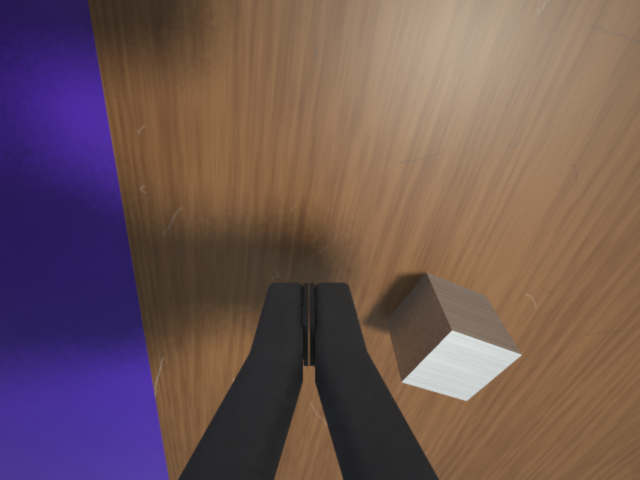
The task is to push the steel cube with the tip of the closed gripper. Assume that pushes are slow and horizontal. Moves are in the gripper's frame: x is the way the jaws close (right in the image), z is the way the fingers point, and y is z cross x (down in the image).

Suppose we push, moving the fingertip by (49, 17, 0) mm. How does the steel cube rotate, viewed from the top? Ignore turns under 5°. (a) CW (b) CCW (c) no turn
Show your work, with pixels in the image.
The push goes from (309, 303) to (466, 343).
In the image, it goes mostly right.
The center of mass is at (446, 336). Projected to the push's height, it's at (452, 351).
The push's line passes above the center of mass.
Pushing right, above the center of mass, turns it clockwise.
Answer: a

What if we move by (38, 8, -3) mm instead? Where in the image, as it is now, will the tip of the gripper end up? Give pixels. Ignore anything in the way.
(441, 330)
